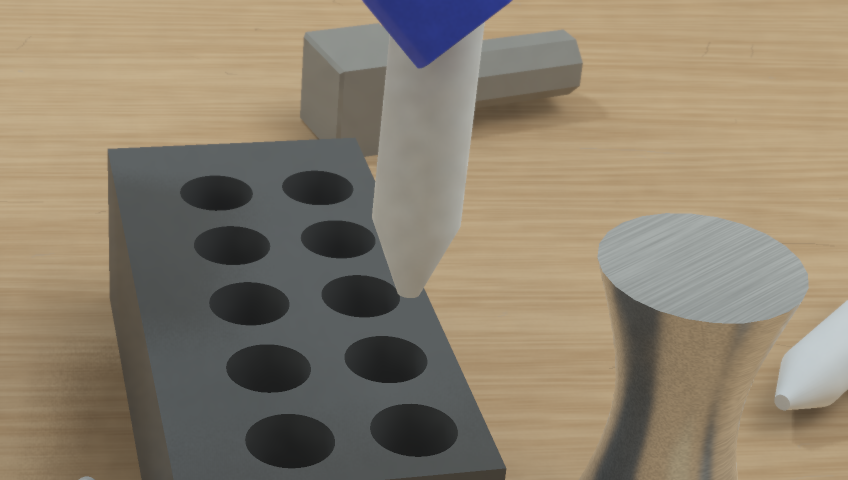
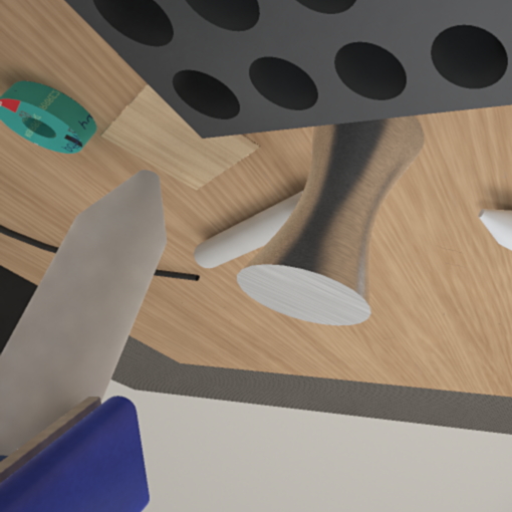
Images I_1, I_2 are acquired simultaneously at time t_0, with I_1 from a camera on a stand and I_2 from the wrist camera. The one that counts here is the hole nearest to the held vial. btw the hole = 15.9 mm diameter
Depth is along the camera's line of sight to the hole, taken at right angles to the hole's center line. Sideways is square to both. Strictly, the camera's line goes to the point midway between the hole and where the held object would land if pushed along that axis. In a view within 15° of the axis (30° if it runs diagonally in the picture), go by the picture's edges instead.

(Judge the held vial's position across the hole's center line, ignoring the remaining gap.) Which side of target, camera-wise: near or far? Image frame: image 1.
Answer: Far.

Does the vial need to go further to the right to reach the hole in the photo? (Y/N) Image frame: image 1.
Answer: Y

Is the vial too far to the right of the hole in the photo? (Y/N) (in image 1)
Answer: N

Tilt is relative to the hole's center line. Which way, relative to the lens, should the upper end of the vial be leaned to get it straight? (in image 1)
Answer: Toward the lens

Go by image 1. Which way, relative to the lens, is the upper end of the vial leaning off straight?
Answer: Away from the lens

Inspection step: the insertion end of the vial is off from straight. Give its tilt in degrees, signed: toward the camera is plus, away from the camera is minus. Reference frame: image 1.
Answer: 8°
